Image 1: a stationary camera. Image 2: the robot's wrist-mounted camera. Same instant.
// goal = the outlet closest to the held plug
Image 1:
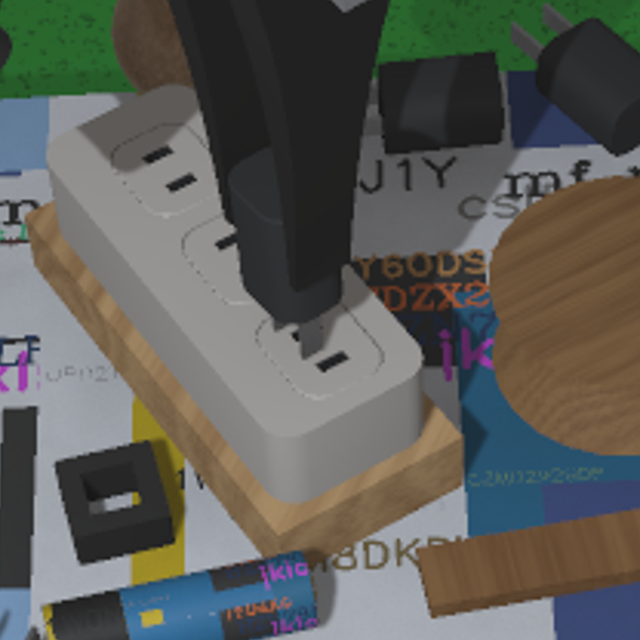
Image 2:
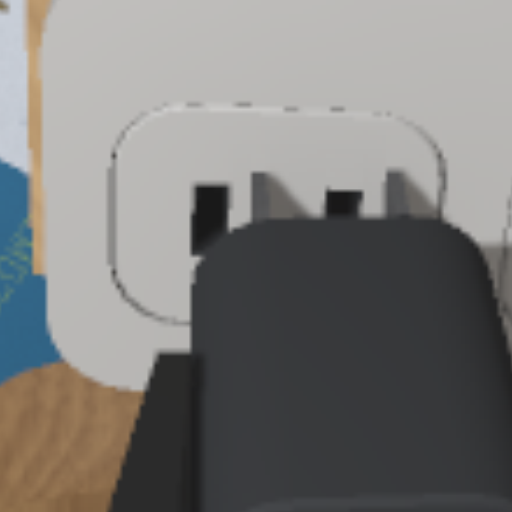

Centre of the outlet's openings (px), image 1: [319, 346]
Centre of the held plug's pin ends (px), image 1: [298, 339]
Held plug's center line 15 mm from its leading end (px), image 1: [293, 298]
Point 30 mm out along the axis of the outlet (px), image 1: [313, 265]
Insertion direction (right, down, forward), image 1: [0.05, 0.49, 0.87]
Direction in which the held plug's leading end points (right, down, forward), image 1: [0.07, 0.52, 0.85]
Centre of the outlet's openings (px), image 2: [275, 223]
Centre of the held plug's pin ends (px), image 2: [325, 197]
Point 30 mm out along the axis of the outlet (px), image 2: [275, 422]
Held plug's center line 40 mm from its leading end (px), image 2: [360, 476]
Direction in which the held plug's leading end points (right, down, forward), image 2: [-0.04, -0.57, 0.82]
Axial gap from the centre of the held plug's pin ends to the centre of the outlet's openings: 0 mm
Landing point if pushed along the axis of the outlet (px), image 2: [325, 195]
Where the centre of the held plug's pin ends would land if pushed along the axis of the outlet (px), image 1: [298, 340]
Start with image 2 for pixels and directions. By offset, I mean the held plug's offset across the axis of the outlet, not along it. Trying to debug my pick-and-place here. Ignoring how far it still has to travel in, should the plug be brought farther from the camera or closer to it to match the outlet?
Farther
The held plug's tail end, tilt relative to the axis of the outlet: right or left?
Right
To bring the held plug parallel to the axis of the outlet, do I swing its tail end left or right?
Left
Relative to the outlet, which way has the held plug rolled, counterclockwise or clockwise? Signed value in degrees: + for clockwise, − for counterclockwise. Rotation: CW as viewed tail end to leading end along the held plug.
-3.2
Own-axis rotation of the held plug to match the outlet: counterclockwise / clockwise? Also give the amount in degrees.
Clockwise, 3.2 deg
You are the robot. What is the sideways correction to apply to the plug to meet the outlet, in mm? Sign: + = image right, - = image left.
-5 mm
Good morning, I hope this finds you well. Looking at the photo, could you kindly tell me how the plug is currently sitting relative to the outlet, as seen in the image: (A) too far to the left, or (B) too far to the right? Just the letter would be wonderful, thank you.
B
